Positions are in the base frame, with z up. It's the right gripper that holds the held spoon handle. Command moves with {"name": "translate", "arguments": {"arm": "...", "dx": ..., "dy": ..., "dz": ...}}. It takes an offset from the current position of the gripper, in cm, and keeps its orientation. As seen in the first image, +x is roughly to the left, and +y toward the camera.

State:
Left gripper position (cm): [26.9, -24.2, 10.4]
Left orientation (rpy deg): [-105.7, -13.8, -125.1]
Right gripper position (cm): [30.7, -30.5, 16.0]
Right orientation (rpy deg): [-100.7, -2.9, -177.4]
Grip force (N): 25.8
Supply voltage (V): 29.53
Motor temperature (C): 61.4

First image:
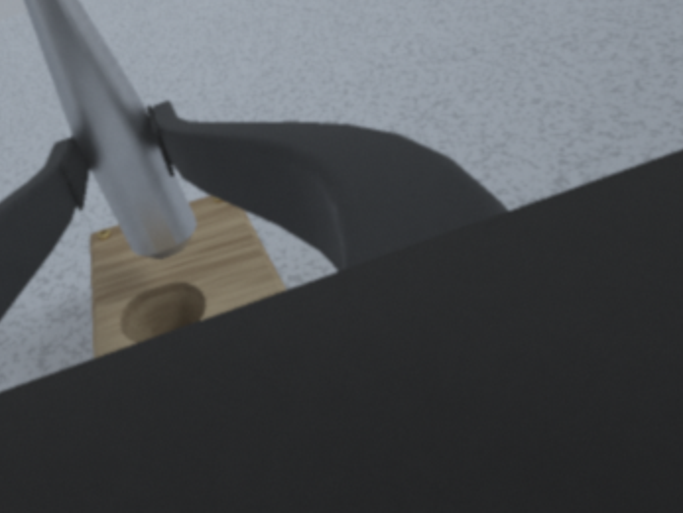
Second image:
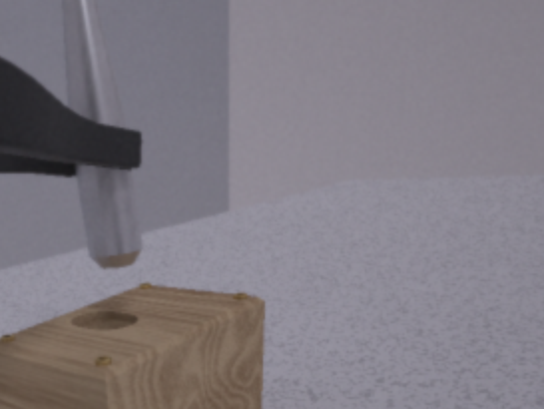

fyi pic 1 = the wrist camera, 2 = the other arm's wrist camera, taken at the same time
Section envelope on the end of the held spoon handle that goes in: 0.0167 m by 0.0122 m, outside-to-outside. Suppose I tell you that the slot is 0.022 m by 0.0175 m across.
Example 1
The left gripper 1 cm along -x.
{"name": "translate", "arguments": {"arm": "left", "dx": -1.0, "dy": 0.0, "dz": 0.0}}

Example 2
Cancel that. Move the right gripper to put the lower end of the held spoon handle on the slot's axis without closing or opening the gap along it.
{"name": "translate", "arguments": {"arm": "right", "dx": 0.7, "dy": 0.1, "dz": 0.0}}
